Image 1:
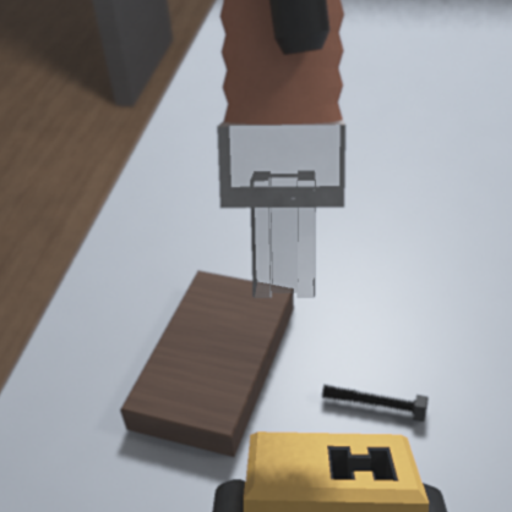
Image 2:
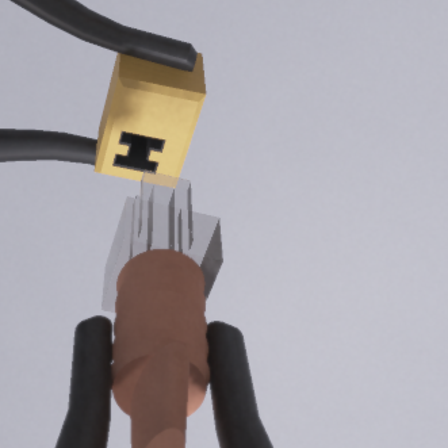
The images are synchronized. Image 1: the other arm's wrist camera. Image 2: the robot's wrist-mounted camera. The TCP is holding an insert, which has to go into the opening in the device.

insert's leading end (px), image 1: [284, 289]
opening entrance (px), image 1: [361, 462]
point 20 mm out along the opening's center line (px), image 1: [367, 346]
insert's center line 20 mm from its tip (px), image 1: [283, 156]
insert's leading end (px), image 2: [161, 192]
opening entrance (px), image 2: [138, 153]
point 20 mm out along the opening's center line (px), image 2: [137, 210]
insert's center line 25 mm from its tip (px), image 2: [160, 286]
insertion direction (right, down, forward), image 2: [0.09, -0.54, 0.84]
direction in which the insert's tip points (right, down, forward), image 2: [0.11, -0.51, 0.85]
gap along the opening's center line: 28.2 mm
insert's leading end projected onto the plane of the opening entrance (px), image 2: [160, 110]
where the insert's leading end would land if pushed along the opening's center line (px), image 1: [281, 454]
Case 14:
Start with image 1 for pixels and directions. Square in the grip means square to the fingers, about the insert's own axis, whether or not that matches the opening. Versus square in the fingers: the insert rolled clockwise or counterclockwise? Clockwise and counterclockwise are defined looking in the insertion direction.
clockwise
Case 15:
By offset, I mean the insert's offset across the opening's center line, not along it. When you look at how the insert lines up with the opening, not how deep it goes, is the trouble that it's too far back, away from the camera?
Yes
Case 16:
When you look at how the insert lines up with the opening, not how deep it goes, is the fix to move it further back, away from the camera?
No
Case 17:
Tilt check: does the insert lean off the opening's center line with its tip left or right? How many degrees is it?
1 deg right
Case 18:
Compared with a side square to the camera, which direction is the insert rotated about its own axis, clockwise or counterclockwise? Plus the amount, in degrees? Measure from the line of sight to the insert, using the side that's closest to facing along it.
2 deg clockwise
